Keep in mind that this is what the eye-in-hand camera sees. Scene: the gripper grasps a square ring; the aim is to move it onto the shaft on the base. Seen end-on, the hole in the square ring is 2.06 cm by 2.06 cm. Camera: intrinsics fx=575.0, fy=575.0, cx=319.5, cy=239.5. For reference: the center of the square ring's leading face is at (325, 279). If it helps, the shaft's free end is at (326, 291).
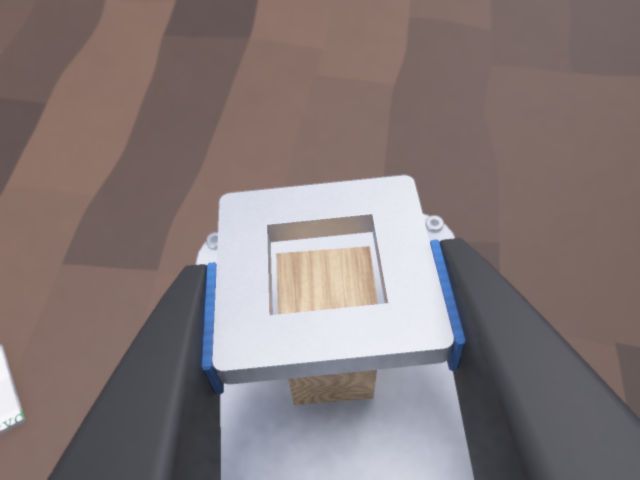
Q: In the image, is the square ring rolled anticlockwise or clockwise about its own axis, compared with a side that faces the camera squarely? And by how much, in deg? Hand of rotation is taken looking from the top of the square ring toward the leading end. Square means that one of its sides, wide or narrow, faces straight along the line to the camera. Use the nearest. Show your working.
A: Across its leading end, its midline runs from (222, 289) to (429, 268)
Square to the camera, that would run from (222, 289) to (429, 268)
So it's rolled about 0°
Final answer: 0 deg
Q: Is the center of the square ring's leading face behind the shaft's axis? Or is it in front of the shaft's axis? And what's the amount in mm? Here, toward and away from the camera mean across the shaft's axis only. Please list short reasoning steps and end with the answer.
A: Leading end at (325, 279), shaft at (326, 291)
Gap along the axis ≈ 4.0 mm
Pushed straight on, it lands at (326, 289)
Its miss has a component of 2.0 px away from the viewer
Scale that way ≈ 4.49 px/mm
Offset = 2.0 / 4.49 = 0.4 mm
Final answer: 0.4 mm behind
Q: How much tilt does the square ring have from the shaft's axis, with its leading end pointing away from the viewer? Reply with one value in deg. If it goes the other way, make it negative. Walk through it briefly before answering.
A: Leading end at (325, 279)
10 mm back along its center line: (322, 246)
If it were straight, that would be at (324, 251)
The difference has a component of 4.5 px away from the viewer
At about 4.77 px/mm, that's 4.5 / 4.77 = 0.9 mm
Its top leans asin(0.9 / 10) = 5° that way, so its leading end points toward the viewer
Final answer: -5
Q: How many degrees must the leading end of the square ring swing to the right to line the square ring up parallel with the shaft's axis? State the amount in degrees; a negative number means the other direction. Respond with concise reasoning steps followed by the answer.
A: Leading end at (325, 279)
10 mm back along its center line: (322, 246)
If it were straight, that would be at (324, 251)
The difference has a component of 1.4 px to the left
At about 5.66 px/mm, that's 1.4 / 5.66 = 0.2 mm
Its top leans asin(0.2 / 10) = 1° that way, so its leading end points to the right
Final answer: -1
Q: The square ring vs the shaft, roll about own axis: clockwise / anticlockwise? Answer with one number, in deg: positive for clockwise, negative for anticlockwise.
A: -1
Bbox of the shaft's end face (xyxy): [276, 246, 381, 340]
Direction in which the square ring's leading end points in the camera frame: [0.07, 0.62, 0.78]
